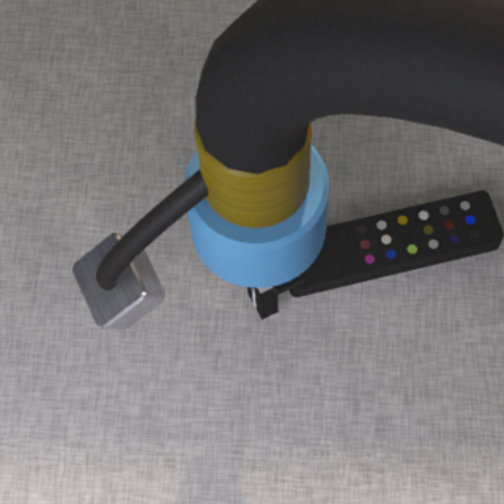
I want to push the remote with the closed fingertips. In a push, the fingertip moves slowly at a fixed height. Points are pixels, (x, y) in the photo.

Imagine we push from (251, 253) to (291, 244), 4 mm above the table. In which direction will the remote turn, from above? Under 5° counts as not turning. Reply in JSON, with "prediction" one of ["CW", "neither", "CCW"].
{"prediction": "neither"}
